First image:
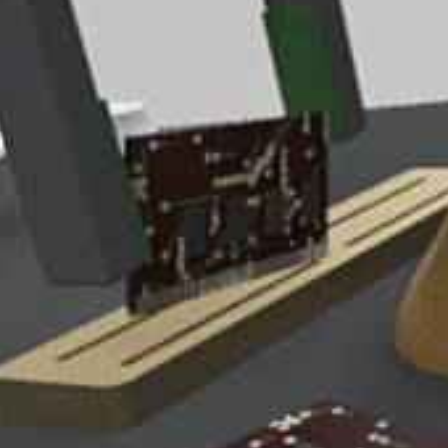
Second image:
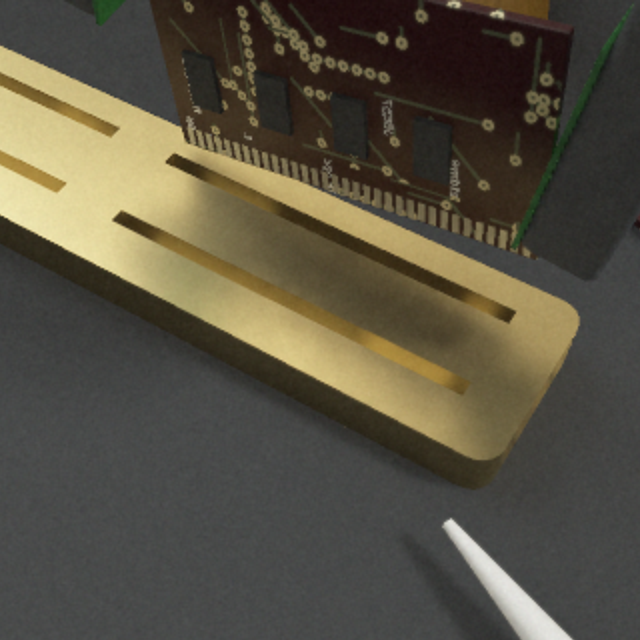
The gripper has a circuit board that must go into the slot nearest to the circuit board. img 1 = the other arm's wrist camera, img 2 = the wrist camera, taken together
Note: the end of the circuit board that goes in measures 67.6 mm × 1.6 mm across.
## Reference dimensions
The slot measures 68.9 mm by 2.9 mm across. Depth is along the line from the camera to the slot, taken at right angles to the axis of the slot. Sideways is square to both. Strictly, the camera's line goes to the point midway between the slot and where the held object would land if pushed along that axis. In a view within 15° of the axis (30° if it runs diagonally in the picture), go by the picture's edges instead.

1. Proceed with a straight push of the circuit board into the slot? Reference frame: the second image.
No. Swing the circuit board's tail end 5° to the right and 6° nearer to the camera, pivoting on its bottom. Move the circuit board 3 mm to the left and 3 mm nearer to the camera. Then slide it straight in.
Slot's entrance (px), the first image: (231, 307)
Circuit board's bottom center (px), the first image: (238, 283)
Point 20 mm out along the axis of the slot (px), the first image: (219, 224)
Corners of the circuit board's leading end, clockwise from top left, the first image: (131, 315), (320, 257), (325, 257), (137, 316)
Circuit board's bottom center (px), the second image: (348, 194)
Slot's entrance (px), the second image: (330, 232)
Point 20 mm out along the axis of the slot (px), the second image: (332, 143)
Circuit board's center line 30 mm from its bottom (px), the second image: (334, 24)
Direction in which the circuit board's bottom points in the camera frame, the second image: [0.13, 0.53, 0.84]
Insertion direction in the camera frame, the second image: [0.04, 0.45, 0.89]
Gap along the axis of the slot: 6 mm
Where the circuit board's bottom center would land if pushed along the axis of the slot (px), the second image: (347, 220)
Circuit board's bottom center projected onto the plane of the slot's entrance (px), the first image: (242, 309)

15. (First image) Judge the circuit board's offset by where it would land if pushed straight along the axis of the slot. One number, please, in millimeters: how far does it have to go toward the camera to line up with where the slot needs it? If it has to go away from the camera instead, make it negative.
-3 mm

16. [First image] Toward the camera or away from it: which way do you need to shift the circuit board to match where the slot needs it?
Away

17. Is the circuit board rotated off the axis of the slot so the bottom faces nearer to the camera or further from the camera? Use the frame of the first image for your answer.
Nearer

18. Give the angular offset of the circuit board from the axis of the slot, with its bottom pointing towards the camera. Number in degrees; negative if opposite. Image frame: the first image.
4
